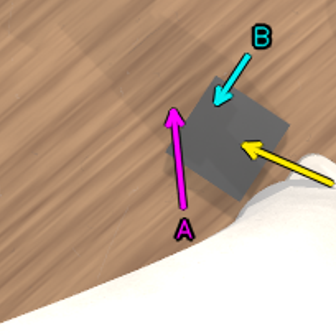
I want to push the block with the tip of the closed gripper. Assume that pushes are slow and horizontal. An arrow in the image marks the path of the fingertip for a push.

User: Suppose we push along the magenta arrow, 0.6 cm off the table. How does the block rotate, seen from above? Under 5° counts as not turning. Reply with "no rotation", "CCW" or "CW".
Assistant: CW
